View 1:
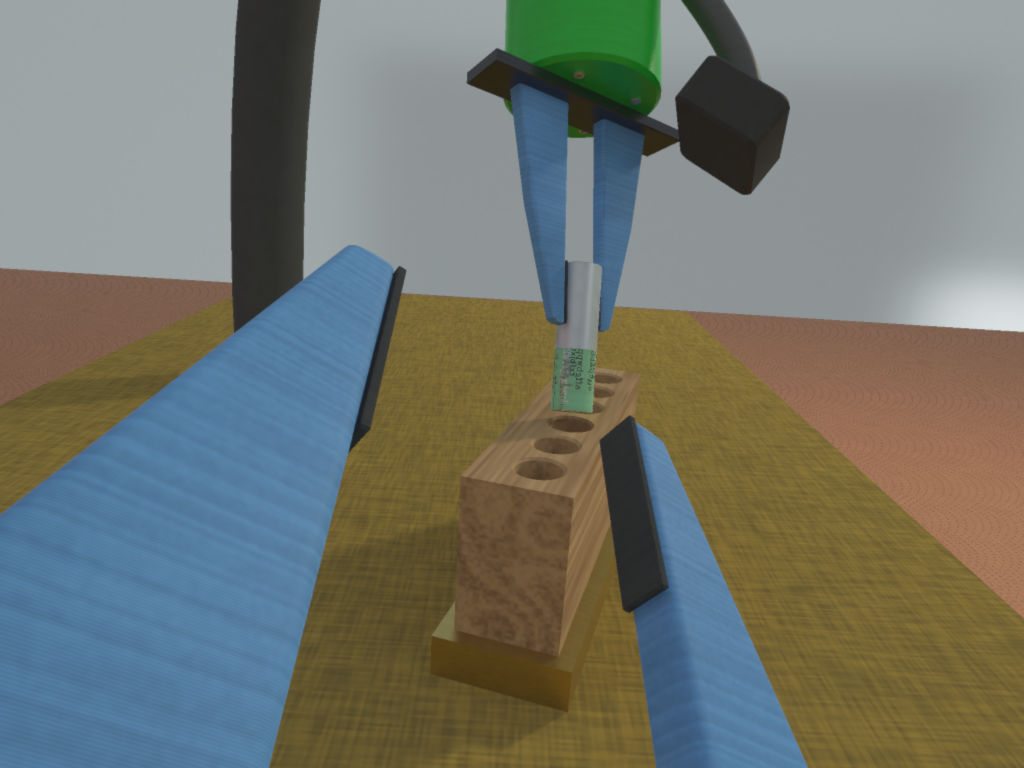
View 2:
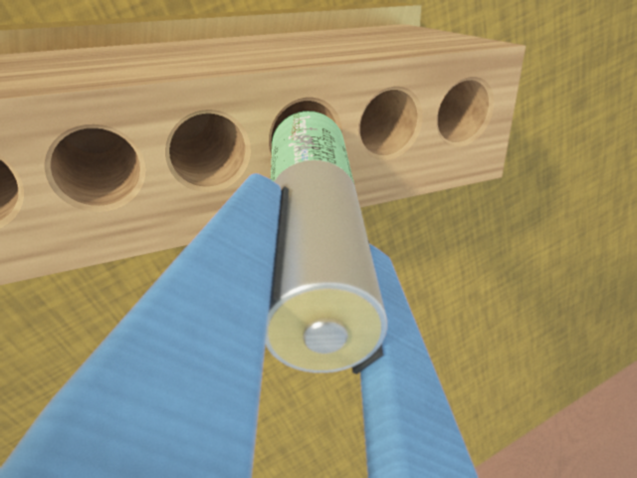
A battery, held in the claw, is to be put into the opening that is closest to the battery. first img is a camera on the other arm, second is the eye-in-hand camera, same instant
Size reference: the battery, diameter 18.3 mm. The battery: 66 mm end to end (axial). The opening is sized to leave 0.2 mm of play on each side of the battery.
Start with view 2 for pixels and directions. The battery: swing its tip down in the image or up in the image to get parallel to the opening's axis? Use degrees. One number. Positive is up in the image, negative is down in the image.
-6
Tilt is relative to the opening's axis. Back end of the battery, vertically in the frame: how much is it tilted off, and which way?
6°, down
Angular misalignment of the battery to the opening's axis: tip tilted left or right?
Right
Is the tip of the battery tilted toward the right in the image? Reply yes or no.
yes
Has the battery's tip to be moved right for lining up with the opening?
Yes
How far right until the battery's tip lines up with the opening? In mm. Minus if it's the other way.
1.5
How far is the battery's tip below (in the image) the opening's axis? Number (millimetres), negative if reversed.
0.6
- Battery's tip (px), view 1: [571, 411]
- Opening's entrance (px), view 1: [570, 423]
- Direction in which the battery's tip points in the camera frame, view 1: [-0.08, 1.00, -0.06]
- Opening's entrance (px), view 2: [306, 137]
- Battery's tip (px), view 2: [308, 146]
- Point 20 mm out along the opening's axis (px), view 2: [339, 162]
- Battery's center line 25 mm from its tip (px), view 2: [312, 195]
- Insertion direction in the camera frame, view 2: [-0.40, -0.45, 0.80]
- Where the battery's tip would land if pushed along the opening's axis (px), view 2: [301, 140]
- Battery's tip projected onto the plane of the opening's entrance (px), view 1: [570, 422]
